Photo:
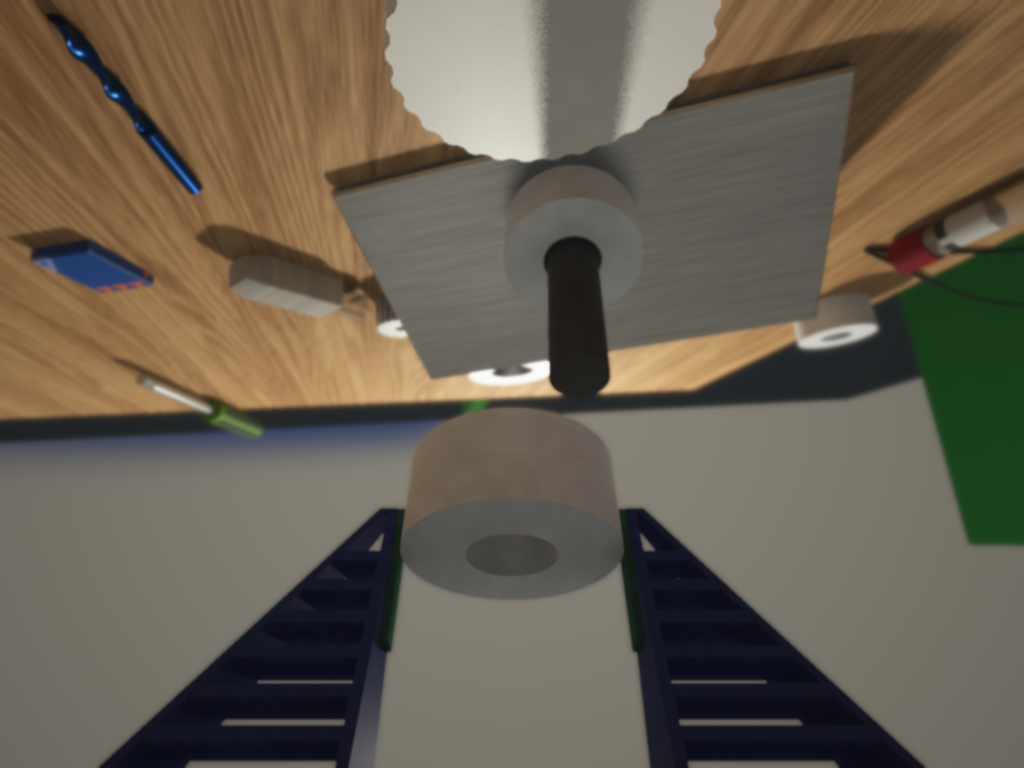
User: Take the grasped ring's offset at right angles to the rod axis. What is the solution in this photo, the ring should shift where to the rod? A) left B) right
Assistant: B
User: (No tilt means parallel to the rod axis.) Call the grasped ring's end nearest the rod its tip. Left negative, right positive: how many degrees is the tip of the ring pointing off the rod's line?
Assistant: -2°
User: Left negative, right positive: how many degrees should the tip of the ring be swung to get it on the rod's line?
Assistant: 2°
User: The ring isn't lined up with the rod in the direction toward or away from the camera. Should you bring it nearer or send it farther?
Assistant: Farther
